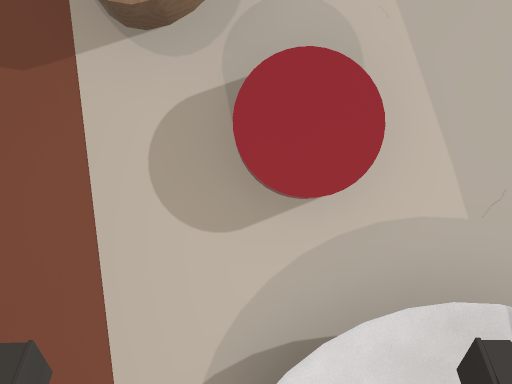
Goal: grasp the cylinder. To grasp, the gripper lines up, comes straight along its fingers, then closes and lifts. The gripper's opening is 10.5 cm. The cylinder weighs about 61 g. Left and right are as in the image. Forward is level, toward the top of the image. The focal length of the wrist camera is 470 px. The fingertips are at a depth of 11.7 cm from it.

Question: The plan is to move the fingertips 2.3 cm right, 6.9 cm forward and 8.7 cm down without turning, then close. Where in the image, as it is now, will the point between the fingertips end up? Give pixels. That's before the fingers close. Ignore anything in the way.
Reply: (306, 136)

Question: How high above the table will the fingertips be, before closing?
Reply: 1.4 cm

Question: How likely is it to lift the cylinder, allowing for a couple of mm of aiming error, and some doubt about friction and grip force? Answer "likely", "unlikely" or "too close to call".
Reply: likely

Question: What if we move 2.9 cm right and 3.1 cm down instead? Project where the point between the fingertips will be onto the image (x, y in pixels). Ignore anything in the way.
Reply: (345, 324)

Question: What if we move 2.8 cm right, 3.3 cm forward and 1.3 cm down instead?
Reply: (354, 221)

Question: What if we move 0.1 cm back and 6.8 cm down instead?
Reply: (254, 304)

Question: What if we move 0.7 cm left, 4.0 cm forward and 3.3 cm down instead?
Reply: (232, 196)

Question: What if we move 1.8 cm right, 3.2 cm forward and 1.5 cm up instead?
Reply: (337, 230)

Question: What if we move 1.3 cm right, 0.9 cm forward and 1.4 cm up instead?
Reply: (314, 331)
